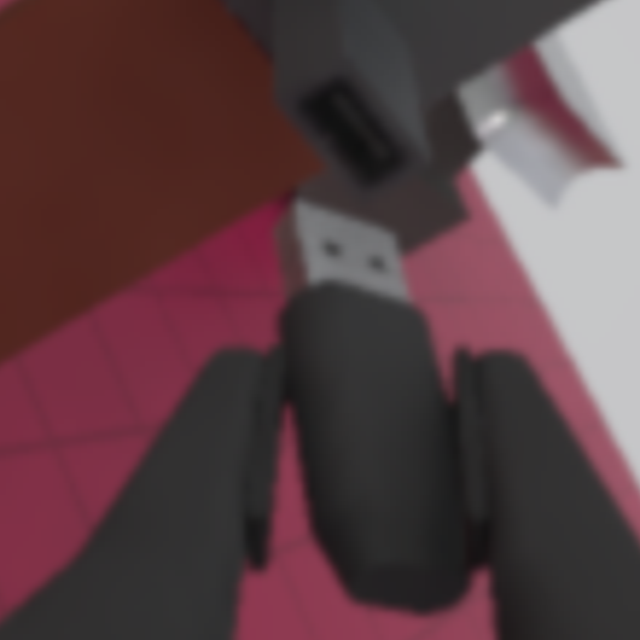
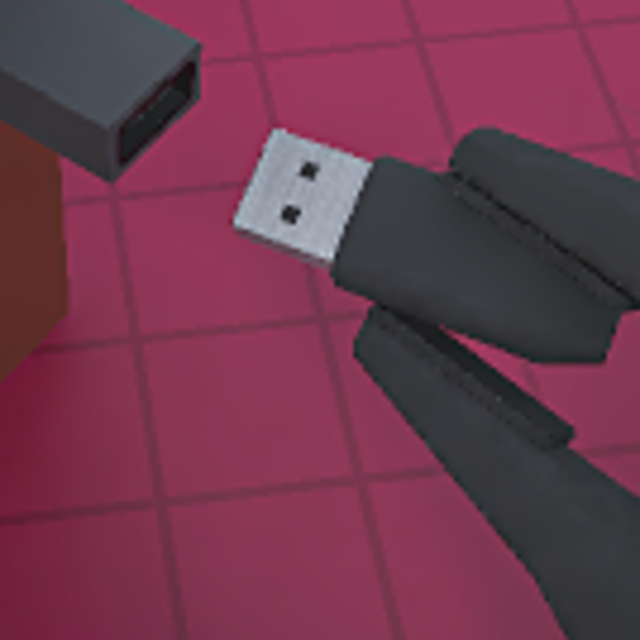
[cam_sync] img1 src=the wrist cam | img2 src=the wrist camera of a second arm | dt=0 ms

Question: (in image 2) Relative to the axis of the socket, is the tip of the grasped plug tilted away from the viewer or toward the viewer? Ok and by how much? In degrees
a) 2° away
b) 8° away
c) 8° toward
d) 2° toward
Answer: c
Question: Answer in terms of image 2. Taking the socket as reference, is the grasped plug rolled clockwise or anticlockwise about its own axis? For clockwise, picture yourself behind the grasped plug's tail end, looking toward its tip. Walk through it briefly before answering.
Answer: Across its tip, its midline runs from (233, 230) to (275, 133)
Matched to the socket, that would run from (231, 219) to (275, 145)
So it's rolled about 24° anticlockwise
Answer: Anticlockwise
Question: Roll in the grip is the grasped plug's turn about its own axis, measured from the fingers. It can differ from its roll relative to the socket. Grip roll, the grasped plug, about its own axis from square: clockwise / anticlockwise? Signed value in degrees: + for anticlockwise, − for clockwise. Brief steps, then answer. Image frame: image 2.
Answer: Across its tip, its midline runs from (233, 230) to (275, 133)
Square in the fingers, that would run from (240, 231) to (268, 131)
So it's rolled about 33° clockwise
Answer: -33
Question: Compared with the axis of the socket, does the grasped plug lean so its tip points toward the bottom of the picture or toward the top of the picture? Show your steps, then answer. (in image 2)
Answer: Tip at (254, 181)
30 mm back along its center line: (515, 277)
If it were straight, that would be at (492, 314)
The difference has a component of 43.5 px toward the top of the picture
At about 9.6 px/mm, that's 43.5 / 9.6 = 4.5 mm
Its tail end leans asin(4.5 / 30) = 9° that way, so its tip points toward the bottom of the picture
Answer: Down
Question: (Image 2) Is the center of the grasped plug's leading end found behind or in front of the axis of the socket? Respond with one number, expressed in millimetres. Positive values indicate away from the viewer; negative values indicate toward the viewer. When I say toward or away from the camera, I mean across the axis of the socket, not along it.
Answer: 4.7
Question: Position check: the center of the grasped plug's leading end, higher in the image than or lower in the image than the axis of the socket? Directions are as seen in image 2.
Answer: Lower
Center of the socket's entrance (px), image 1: (354, 133)
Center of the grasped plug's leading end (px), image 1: (333, 230)
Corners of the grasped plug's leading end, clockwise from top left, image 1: (294, 198), (394, 232), (370, 260), (271, 228)
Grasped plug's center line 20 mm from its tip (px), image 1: (366, 384)
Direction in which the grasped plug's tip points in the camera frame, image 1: [-0.19, -0.67, 0.71]
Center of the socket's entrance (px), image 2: (156, 112)
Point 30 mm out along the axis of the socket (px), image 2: (385, 239)
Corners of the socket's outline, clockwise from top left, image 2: (121, 130), (189, 66), (189, 95), (122, 159)
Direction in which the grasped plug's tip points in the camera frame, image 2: [-0.89, -0.31, 0.32]
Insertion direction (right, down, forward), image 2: [-0.78, -0.42, 0.45]
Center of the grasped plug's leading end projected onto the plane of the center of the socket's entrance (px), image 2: (165, 131)
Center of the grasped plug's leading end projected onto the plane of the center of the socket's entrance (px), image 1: (328, 165)
